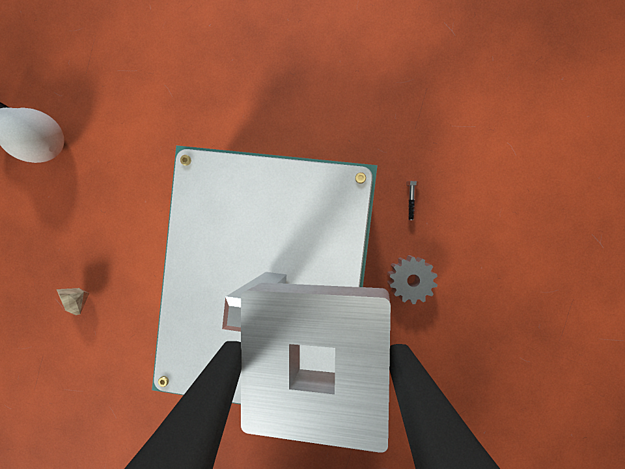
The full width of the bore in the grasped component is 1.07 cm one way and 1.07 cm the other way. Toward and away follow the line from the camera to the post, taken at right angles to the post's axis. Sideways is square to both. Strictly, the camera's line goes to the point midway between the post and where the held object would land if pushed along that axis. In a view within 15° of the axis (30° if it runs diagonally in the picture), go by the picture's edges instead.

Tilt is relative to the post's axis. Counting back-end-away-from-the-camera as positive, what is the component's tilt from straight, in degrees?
4.1 degrees
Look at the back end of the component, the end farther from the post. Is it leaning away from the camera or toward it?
Away
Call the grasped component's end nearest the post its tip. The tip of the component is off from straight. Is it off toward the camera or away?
toward
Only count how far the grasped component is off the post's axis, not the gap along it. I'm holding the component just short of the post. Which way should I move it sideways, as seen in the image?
Left.
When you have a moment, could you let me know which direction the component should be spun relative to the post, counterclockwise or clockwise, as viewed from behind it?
Clockwise
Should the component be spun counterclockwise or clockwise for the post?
Clockwise
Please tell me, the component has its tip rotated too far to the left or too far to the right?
Too far to the right.
